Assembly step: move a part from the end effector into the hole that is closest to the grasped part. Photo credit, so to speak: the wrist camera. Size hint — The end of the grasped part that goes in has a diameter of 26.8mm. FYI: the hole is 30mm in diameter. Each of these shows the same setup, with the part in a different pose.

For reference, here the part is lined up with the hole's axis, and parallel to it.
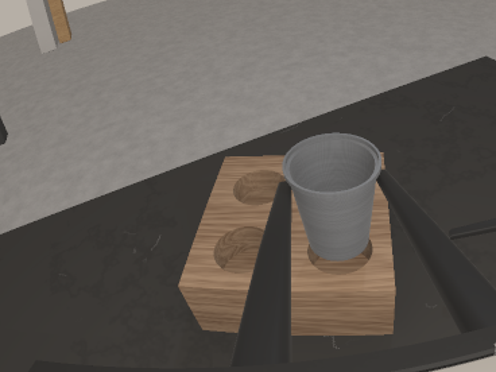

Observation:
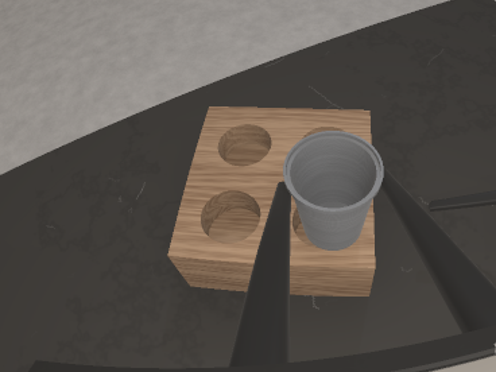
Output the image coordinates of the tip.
[332, 224]

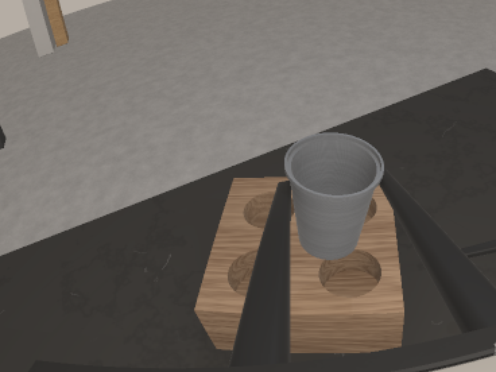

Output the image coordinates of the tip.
[328, 236]
